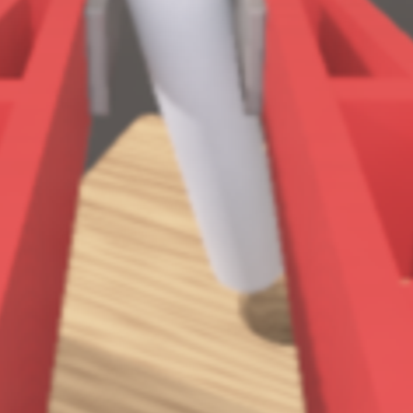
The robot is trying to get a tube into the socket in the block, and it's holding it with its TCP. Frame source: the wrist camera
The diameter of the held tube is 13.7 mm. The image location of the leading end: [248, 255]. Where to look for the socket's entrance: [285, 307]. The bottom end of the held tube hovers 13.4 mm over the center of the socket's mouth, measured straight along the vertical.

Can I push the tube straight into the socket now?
No. Swing the tube's top 9° right and 18° farther from the camera, pivoting on its leading end. Shift the tube 7.1 mm right and 2.6 mm farther from the camera. Then slide it straight in.
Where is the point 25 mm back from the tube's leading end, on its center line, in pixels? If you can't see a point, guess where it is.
[225, 168]
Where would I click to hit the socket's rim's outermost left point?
[244, 303]
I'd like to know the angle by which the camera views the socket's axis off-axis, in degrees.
46
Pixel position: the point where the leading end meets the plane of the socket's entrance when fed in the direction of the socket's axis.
[246, 314]
